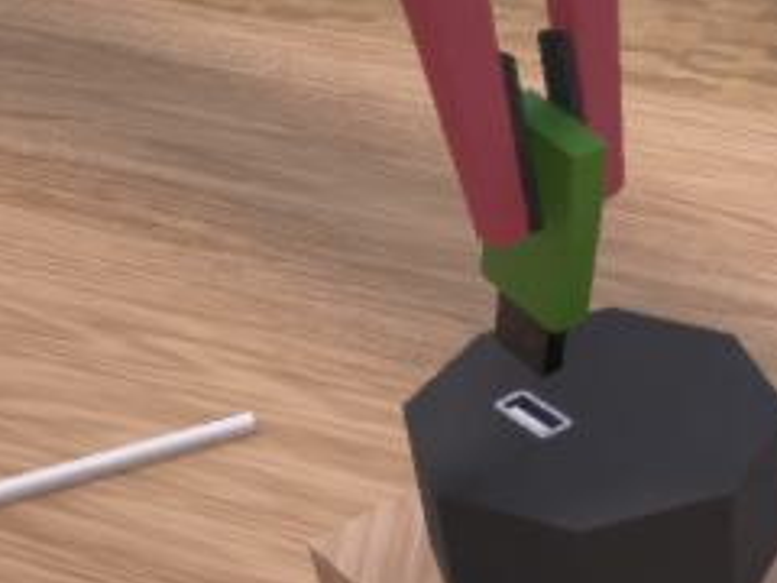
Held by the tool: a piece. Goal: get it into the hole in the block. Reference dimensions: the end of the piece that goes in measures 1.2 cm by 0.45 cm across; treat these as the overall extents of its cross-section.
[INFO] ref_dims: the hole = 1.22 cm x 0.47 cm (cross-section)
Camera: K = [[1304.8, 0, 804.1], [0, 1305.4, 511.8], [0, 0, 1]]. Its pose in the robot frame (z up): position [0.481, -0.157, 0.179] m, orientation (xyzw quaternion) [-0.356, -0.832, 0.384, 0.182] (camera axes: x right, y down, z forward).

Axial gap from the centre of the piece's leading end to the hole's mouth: 12.5 mm
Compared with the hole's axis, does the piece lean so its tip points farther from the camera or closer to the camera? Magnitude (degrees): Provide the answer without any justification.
9.0° farther
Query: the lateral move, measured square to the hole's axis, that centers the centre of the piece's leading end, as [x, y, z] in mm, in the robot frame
[-0.2, -0.9, 0.0]
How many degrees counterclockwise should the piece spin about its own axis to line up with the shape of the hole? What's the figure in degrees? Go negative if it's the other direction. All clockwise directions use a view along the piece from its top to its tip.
-3.3
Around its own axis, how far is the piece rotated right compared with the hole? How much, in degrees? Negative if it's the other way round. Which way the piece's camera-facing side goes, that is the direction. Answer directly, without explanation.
+3.3
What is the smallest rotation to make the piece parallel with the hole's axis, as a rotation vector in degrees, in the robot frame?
[13, 3, 0]
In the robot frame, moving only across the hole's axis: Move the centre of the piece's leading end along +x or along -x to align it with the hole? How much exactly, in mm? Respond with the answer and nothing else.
0.2 mm -x
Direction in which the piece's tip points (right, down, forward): [-0.23, 0.67, 0.70]
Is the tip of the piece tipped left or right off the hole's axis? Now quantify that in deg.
9.6° left
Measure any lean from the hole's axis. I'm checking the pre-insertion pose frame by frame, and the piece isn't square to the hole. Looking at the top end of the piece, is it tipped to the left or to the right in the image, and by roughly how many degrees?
To the right, about 9.6°
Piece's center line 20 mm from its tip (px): (538, 256)
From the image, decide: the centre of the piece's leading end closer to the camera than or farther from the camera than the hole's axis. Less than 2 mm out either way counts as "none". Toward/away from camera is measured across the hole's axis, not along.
none
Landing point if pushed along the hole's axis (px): (535, 416)
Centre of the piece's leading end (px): (527, 354)
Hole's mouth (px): (533, 413)
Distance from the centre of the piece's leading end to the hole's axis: 0.9 mm
